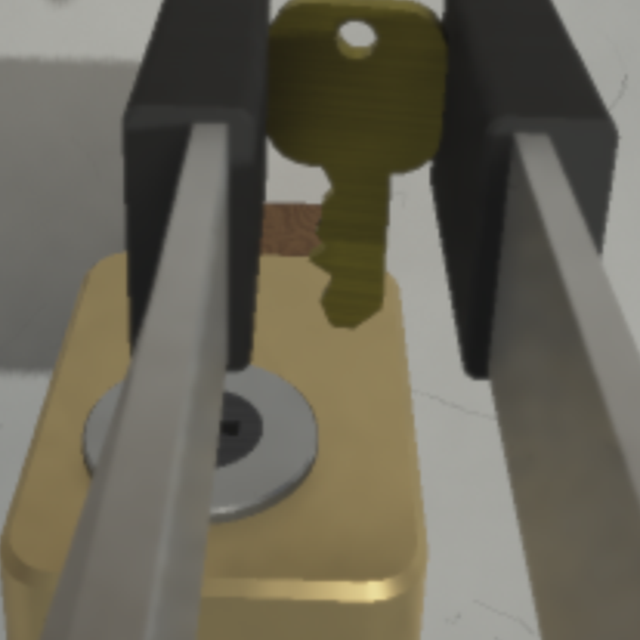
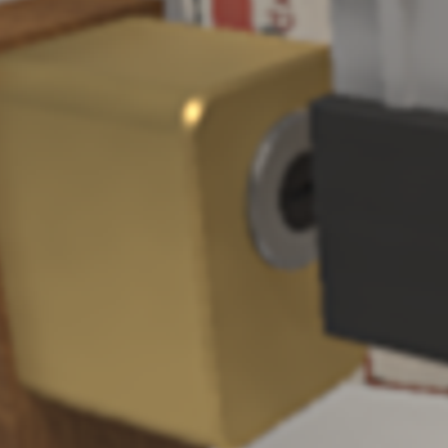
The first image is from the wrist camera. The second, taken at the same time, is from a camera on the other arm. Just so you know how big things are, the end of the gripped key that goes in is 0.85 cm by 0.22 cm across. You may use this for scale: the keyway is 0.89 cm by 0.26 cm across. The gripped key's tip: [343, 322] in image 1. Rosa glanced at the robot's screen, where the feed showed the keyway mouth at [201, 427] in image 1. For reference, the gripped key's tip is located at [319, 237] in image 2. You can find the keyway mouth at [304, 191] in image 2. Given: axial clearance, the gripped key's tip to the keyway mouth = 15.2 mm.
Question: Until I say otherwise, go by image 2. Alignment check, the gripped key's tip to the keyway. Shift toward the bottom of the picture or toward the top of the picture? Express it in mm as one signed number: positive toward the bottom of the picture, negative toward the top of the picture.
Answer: -6.8
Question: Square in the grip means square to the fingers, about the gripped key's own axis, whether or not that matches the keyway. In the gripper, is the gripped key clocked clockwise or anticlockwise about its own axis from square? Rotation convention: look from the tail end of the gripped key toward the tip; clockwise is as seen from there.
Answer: clockwise
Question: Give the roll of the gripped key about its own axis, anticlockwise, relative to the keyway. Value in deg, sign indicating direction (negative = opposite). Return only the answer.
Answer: -8
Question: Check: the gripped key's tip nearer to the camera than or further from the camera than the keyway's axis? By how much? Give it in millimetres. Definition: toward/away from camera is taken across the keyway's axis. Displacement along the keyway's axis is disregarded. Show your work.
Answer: Image 2: tip at [319, 237], keyway at [304, 191]
Image 1: tip at [343, 322], keyway at [201, 427]
Let g be the gap along the axis, d the offset away from image 2's camera, and s the offset downward in image 2
s ≈ 6.8 mm
In image 2 it looks 3.6 mm out along the axis: 0.81 g + 0.59 d - 0.01 s = 3.6
In image 1 it looks 16.0 mm across the axis (right is positive): -0.87 d + 0.49 s = 16.0
Solving: g = 15.1 mm, d = -14.6 mm
Answer: 14.6 mm nearer
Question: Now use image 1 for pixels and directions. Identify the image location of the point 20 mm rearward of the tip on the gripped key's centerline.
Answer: [351, 163]
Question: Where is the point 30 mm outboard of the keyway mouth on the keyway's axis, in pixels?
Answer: [200, 202]
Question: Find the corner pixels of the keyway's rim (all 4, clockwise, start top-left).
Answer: [164, 418], [239, 421], [238, 435], [162, 433]
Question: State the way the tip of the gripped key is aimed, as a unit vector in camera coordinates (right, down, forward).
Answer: [-0.03, 0.91, 0.40]
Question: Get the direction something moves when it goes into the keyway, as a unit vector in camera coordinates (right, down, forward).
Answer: [-0.03, 0.92, 0.40]
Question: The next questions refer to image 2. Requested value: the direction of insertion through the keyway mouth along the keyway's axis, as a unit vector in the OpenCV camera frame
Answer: [-0.87, -0.20, 0.44]
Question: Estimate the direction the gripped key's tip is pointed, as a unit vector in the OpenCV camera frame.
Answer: [-0.88, -0.20, 0.44]
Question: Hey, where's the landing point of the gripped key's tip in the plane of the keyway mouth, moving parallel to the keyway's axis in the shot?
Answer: [244, 221]
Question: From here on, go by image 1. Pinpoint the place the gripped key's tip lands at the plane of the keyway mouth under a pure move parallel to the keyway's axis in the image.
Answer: [338, 430]
